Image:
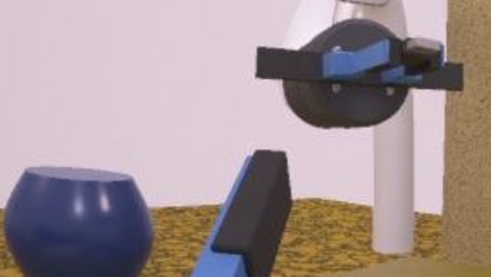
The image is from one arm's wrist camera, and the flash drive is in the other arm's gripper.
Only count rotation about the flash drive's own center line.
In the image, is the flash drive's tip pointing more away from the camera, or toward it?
toward

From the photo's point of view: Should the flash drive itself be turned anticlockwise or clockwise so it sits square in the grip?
anticlockwise
